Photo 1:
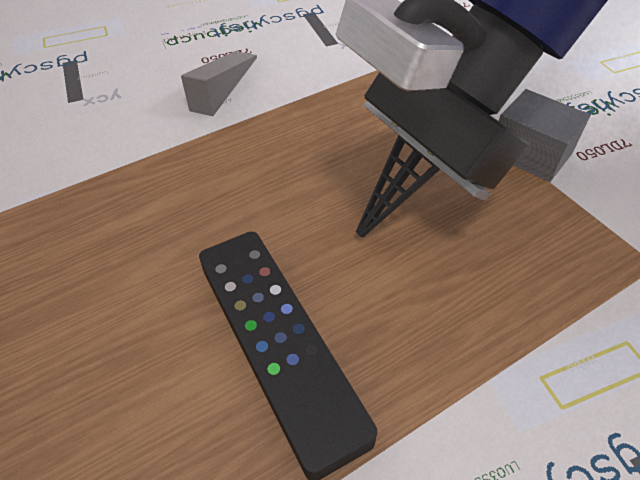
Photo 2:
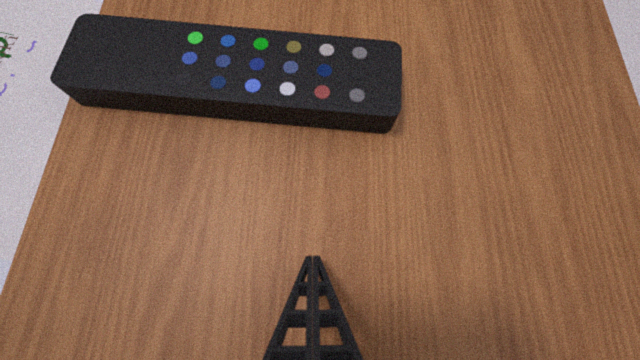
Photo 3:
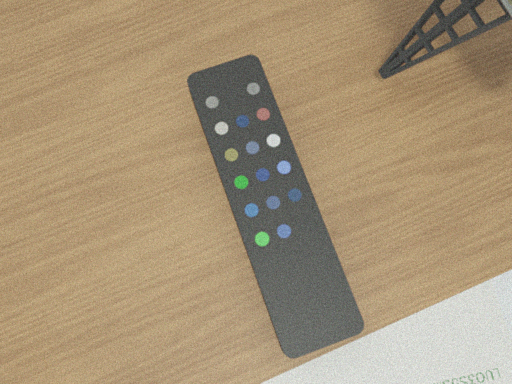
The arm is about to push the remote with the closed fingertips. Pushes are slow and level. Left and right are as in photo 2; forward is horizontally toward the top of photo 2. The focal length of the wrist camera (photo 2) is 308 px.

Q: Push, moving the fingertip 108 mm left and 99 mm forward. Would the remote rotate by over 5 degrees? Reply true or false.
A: true

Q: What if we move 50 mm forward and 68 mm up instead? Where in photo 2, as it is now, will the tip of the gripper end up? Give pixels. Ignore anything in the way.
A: [314, 32]

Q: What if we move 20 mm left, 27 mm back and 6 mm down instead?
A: [261, 330]

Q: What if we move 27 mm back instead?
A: [312, 334]

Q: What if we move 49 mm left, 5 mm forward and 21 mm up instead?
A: [171, 239]
